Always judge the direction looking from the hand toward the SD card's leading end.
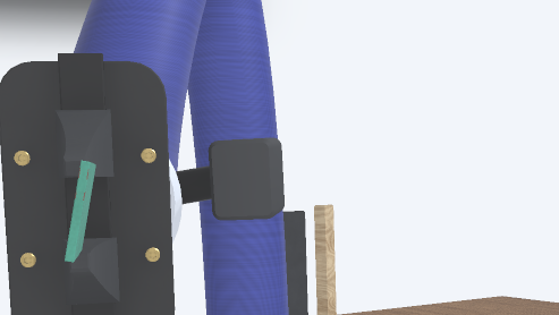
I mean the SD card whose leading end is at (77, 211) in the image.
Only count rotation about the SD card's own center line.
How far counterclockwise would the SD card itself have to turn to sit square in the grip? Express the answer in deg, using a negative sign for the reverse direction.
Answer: -12
